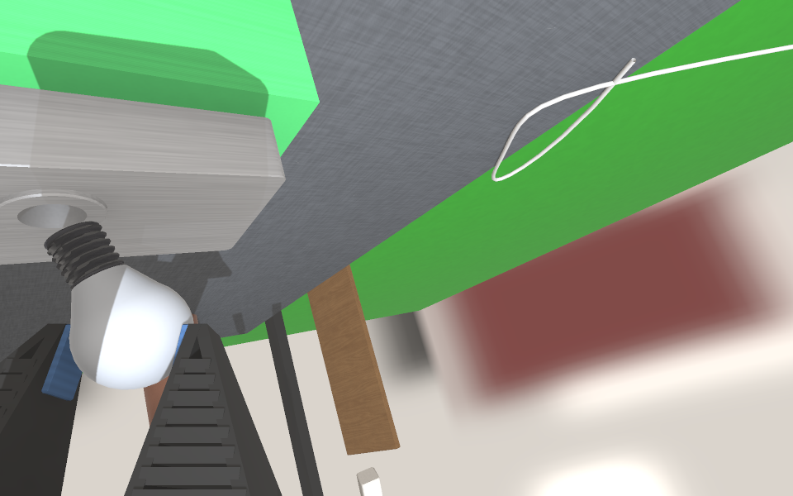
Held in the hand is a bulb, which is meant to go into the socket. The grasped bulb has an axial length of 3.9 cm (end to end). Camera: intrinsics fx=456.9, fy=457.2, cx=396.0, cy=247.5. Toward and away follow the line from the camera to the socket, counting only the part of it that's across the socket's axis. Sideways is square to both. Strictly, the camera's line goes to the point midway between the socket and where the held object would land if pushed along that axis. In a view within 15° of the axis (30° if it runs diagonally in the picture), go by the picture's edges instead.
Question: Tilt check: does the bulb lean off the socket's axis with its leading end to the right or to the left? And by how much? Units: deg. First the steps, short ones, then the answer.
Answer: Leading end at (71, 234)
30 mm back along its center line: (143, 345)
If it were straight, that would be at (86, 365)
The difference has a component of 59.7 px to the right
At about 5.43 px/mm, that's 59.7 / 5.43 = 11.0 mm
Its back end leans asin(11.0 / 30) = 22° that way, so its leading end points to the left
Answer: left, 22°
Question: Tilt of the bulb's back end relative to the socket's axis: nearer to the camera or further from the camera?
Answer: further
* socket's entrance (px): (53, 216)
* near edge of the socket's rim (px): (51, 204)
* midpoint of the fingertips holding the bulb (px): (136, 330)
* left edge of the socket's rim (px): (17, 218)
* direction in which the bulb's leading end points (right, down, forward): [-0.54, -0.84, -0.01]
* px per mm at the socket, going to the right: 5.5
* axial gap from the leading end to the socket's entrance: 5.2 mm
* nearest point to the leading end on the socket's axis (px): (55, 237)
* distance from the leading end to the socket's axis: 3.4 mm
